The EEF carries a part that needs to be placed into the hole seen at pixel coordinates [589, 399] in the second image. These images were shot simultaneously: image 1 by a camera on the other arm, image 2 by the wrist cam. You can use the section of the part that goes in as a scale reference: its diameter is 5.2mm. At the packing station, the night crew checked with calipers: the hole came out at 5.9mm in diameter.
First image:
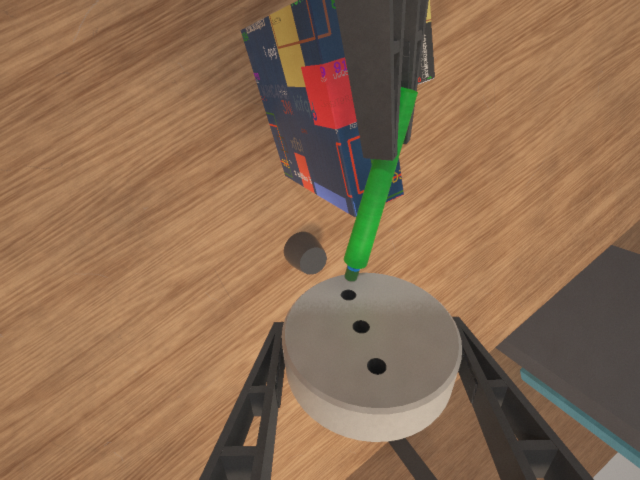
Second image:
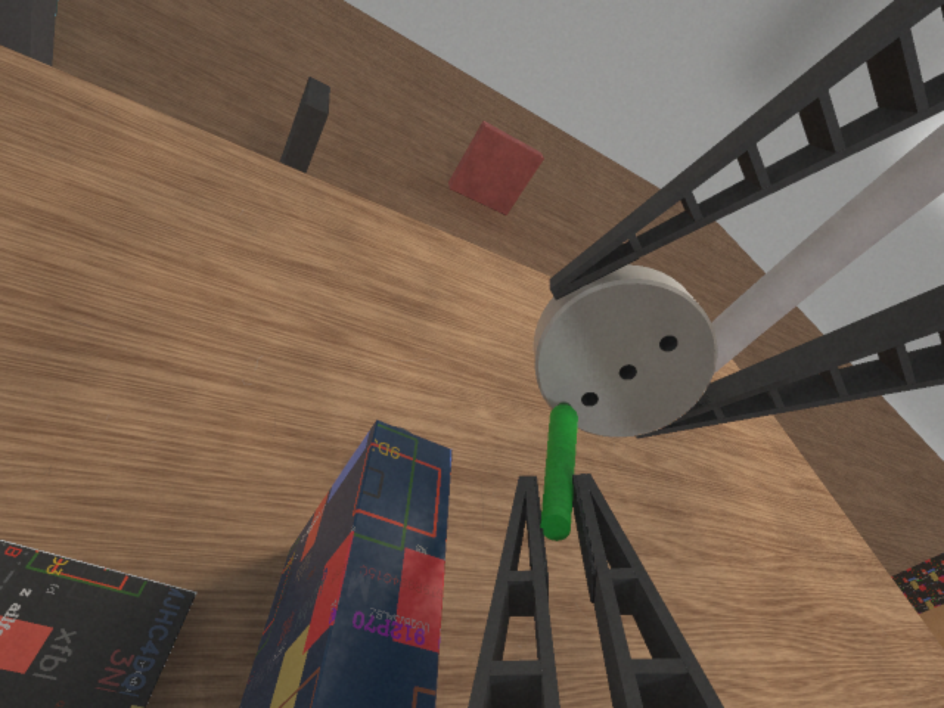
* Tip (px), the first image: (350, 277)
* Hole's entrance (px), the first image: (348, 294)
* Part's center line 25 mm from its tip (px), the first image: (366, 224)
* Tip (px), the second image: (564, 408)
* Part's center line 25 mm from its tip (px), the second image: (562, 439)
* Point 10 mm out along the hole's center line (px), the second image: (593, 415)
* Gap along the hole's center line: 1 mm
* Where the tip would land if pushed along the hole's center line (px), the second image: (564, 407)
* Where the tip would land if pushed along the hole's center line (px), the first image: (350, 278)
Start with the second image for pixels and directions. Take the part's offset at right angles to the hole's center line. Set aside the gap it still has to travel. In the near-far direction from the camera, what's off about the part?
It's too far from the camera.
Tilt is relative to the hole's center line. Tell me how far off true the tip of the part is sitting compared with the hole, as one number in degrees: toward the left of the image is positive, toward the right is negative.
-4°
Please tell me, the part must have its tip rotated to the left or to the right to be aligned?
To the left.
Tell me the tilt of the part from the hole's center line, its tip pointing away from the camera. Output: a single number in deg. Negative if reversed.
11
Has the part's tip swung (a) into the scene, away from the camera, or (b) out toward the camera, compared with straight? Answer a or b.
a
